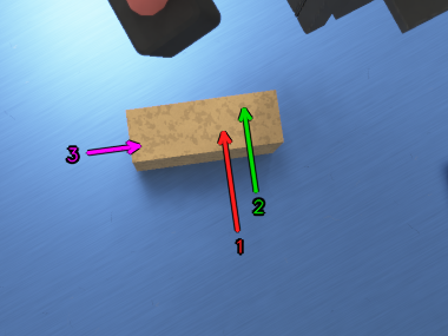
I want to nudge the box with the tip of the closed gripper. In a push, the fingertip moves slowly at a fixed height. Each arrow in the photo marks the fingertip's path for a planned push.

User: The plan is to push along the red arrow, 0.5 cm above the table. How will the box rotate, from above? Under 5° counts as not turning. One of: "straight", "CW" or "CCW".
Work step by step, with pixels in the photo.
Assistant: The push goes from [237, 230] to [223, 133].
In the photo, it goes mostly up.
The center of mass is at [202, 132]. Projected to the push's height, it's at [201, 137].
The push's line passes right of the center of mass.
Pushing up, right of the center of mass, turns it counterclockwise.
Answer: CCW
